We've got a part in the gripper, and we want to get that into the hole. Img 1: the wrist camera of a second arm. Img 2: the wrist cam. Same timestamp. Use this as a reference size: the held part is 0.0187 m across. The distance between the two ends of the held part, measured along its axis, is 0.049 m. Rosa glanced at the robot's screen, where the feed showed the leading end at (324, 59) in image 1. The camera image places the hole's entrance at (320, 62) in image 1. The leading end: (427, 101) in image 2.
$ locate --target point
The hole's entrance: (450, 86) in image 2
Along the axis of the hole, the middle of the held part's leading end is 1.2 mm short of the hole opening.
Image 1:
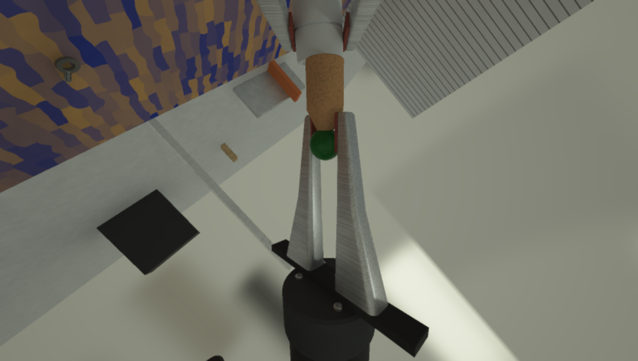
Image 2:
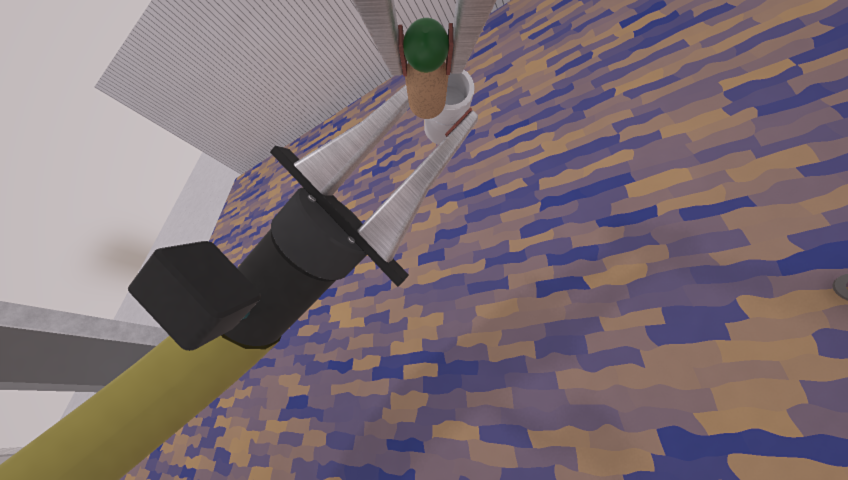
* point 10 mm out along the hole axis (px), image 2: (452, 73)
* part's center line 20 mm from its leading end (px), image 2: (426, 78)

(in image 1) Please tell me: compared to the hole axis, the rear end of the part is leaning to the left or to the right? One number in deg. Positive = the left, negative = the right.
2.9

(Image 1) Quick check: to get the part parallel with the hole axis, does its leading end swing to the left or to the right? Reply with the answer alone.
left

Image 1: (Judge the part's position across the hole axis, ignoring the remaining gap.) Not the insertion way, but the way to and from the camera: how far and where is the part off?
14.7 mm too close to the camera

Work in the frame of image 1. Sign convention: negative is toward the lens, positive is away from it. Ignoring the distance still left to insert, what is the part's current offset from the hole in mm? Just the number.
-14.7
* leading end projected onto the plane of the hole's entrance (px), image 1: (324, 56)
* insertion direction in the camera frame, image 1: [-0.07, -0.94, -0.33]
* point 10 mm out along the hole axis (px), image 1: (321, 82)

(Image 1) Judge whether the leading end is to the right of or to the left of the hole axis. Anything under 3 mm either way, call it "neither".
neither

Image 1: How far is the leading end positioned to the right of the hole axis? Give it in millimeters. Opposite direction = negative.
2.3
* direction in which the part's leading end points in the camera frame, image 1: [-0.02, -0.97, -0.23]

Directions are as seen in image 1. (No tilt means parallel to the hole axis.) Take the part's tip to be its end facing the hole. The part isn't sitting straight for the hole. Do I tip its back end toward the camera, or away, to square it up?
Away
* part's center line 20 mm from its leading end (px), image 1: (325, 103)
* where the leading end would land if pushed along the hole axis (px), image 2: (427, 102)
